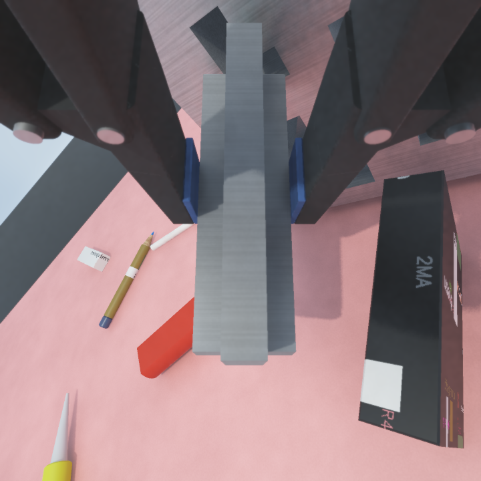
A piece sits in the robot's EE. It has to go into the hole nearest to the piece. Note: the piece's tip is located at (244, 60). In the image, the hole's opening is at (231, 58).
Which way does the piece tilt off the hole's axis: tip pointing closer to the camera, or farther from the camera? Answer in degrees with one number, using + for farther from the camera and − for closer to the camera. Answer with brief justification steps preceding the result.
If it were straight, the piece would be seen about 33° from end-on
It's seen about 45° from end-on
Its rear end leans 45 - 33 = 12° farther from the camera, so its tip points closer to the camera
Final answer: -12
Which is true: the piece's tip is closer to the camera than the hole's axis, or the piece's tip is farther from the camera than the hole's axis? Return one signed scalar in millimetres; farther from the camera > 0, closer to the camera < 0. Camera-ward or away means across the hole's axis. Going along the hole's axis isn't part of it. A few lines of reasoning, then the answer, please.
Tip at (244, 60), hole at (231, 58)
Gap along the axis ≈ 7.5 mm
Pushed straight in, it lands at (247, 49)
Its miss has a component of 14.6 px closer to the camera
Scale that way ≈ 2.37 px/mm
Offset = 14.6 / 2.37 = 6.2 mm
Final answer: -6.2
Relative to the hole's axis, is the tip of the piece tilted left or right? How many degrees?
12 degrees left
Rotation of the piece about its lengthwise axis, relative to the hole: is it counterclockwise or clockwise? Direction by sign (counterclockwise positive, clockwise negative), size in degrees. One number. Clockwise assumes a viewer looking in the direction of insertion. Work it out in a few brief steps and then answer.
Across its tip, its midline runs from (204, 60) to (283, 60)
Matched to the hole, that would run from (214, 77) to (278, 39)
So it's rolled about 36° clockwise
Final answer: -36
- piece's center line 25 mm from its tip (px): (244, 115)
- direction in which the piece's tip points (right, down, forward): [0.00, -0.97, 0.25]
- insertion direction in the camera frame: [0.16, -0.87, 0.47]
